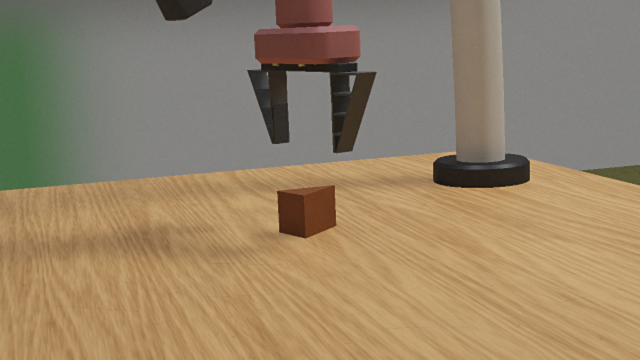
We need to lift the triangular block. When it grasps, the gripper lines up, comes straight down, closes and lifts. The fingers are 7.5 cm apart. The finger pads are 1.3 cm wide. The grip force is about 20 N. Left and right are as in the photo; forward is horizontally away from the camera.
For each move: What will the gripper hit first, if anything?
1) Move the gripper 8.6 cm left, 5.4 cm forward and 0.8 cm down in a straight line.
Nothing
